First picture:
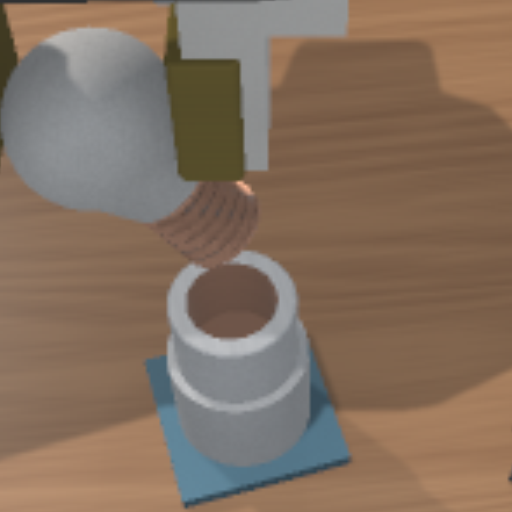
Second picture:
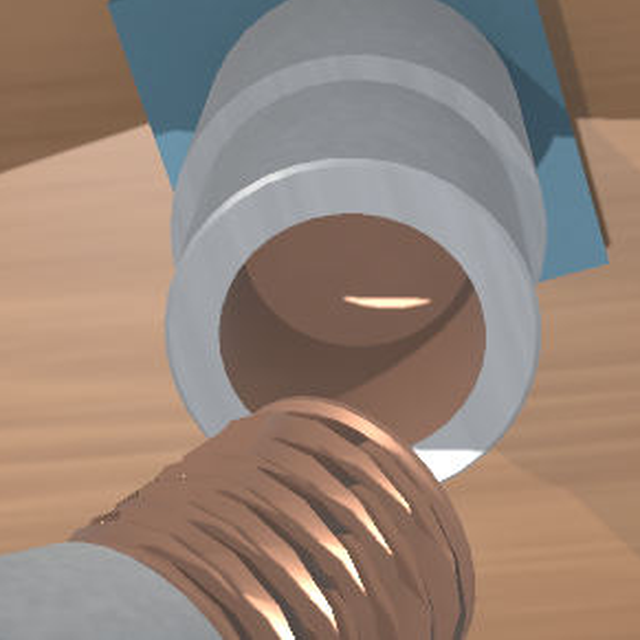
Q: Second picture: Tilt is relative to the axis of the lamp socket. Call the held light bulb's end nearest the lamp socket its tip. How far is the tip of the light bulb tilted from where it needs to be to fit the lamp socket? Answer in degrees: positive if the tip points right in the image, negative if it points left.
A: +33°

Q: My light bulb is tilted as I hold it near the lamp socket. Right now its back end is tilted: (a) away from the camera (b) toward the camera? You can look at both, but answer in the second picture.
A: a

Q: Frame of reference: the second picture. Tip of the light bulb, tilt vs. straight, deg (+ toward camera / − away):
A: 3°

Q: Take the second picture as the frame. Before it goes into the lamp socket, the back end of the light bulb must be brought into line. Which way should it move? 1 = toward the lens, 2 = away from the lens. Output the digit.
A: 1
